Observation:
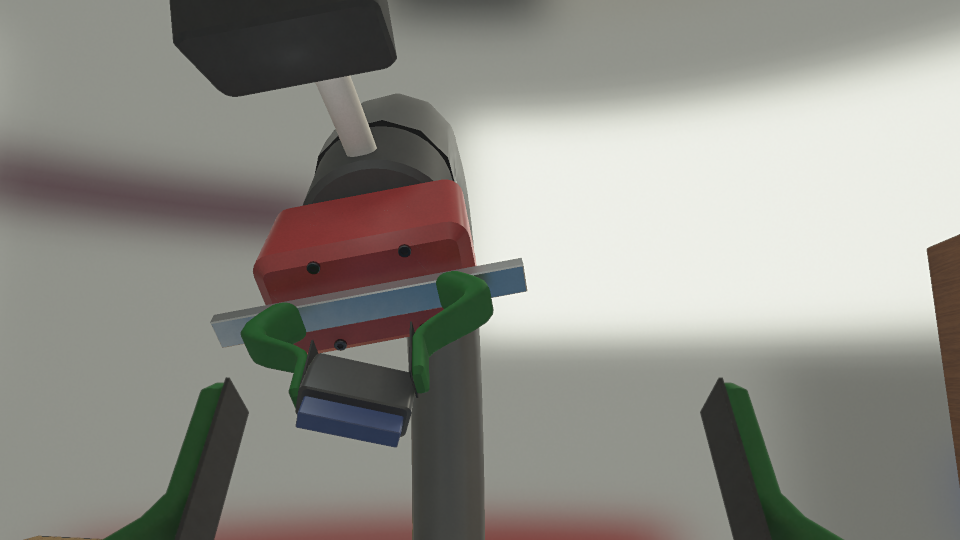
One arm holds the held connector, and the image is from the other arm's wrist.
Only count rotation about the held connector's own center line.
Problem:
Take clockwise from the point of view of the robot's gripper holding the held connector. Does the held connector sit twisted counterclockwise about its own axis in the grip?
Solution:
yes

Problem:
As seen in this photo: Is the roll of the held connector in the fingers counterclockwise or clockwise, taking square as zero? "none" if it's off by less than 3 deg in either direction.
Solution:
clockwise

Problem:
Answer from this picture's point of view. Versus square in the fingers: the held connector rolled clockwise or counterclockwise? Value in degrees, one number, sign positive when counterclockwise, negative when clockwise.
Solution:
-25
